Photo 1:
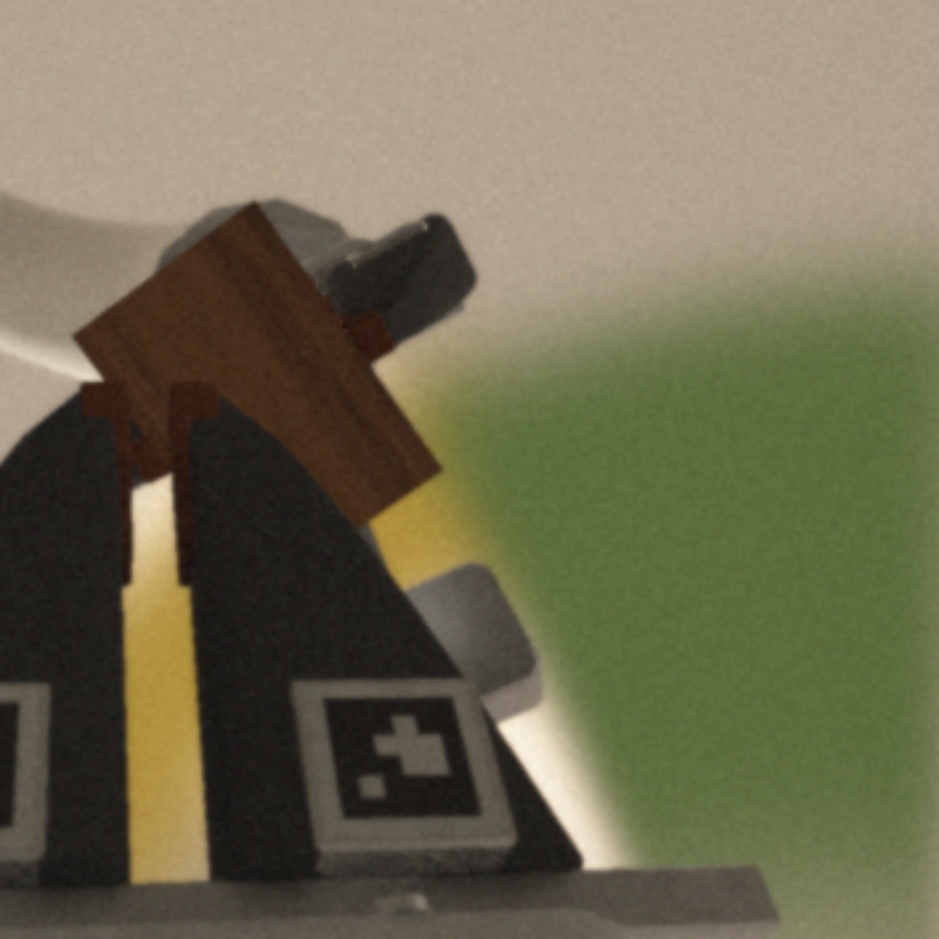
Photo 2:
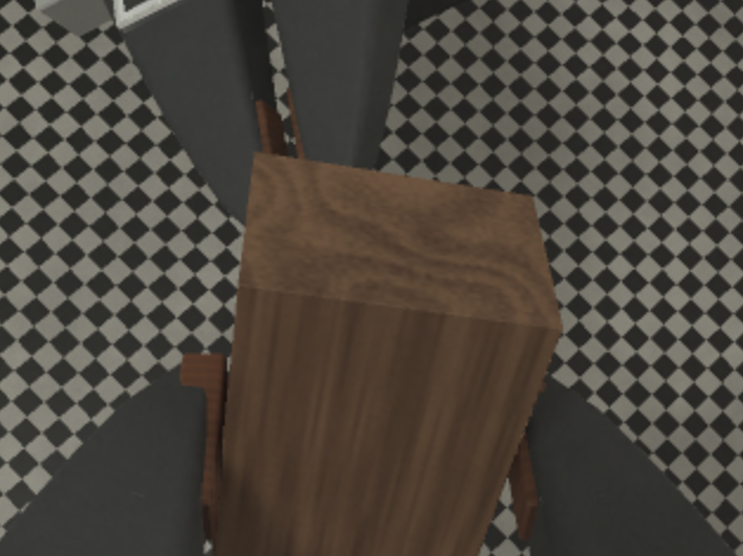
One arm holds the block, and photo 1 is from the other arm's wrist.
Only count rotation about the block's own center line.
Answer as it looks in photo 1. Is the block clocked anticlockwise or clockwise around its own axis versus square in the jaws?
anticlockwise
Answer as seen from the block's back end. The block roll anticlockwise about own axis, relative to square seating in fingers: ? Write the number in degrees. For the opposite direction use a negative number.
-7
